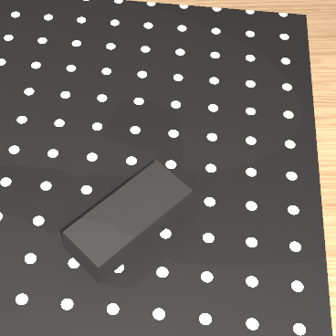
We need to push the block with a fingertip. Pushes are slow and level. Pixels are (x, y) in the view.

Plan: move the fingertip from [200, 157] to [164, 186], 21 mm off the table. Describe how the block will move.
It slides along with almost no turn.
